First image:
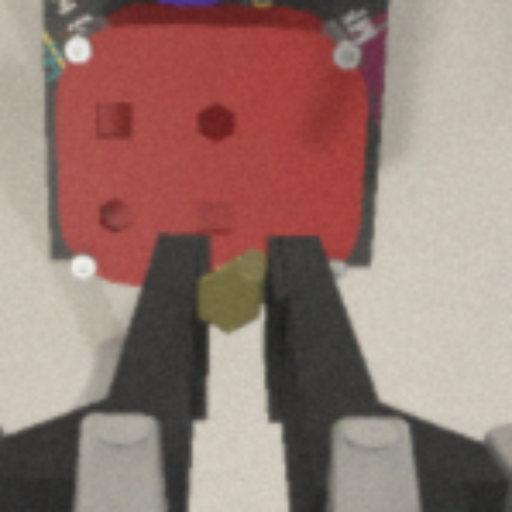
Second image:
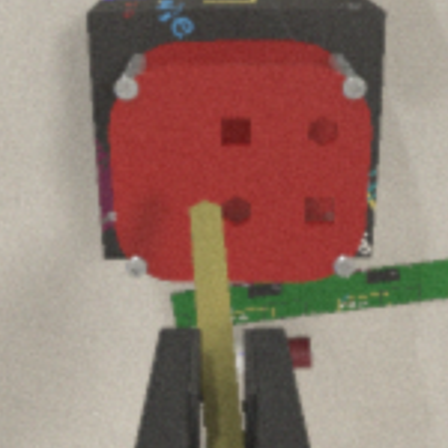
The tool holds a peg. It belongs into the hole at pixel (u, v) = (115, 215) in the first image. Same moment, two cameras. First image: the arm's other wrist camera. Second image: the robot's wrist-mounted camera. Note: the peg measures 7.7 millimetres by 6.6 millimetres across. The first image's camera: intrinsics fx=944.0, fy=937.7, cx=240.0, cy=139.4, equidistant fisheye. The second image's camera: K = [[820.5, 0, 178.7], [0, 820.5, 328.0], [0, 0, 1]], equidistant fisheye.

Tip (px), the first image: (253, 268)
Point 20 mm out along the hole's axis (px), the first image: (104, 248)
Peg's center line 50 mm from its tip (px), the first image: (241, 283)
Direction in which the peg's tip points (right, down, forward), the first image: [0.05, 0.09, 0.99]
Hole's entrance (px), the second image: (322, 132)
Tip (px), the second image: (205, 212)
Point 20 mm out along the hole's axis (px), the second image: (332, 154)
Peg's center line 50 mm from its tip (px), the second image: (220, 399)
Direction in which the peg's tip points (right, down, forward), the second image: [-0.04, -0.78, 0.63]
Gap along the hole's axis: 43 mm
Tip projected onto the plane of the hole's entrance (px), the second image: (207, 153)
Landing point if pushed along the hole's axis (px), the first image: (248, 194)
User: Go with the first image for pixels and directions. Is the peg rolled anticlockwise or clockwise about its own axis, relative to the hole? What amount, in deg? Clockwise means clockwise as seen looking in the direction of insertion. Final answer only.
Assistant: 0.0 deg
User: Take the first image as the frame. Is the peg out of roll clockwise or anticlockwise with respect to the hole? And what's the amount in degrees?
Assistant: 0.0 deg
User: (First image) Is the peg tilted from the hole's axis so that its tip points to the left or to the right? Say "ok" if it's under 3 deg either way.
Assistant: Right
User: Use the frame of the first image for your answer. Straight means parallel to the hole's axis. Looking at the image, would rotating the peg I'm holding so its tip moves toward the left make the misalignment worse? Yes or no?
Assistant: No
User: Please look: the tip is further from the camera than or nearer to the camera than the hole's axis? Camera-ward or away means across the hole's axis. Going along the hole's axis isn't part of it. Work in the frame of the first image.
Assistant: Nearer
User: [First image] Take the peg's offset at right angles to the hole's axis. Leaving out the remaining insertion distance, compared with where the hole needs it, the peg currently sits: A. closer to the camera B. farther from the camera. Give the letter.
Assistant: A
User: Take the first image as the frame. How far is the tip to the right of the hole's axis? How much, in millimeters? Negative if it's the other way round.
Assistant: 30
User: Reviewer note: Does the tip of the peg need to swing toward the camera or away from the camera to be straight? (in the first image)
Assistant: The tip needs to swing 20.3° toward the camera.
